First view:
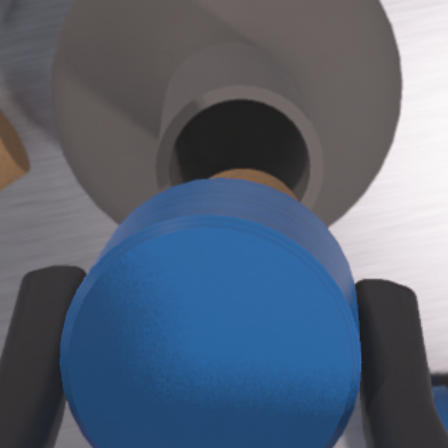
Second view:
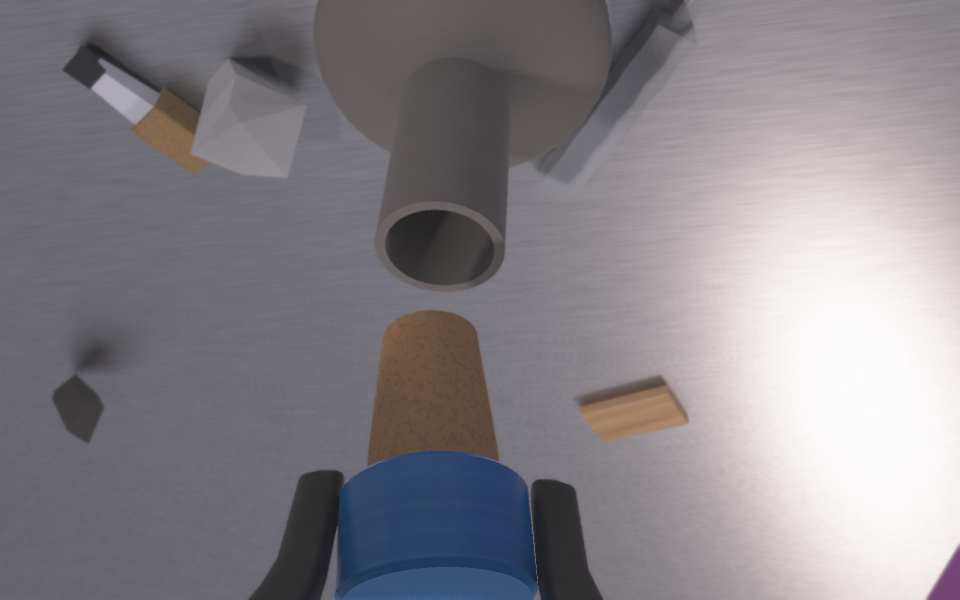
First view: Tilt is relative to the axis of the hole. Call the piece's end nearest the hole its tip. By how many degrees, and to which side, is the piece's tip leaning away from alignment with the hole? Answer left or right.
6.4 degrees, right
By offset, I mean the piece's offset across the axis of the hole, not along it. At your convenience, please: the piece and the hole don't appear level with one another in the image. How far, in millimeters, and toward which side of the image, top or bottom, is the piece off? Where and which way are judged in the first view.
Toward the bottom, 2.4 mm
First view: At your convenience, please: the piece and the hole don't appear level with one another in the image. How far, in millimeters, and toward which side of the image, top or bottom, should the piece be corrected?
Toward the top, 2.4 mm
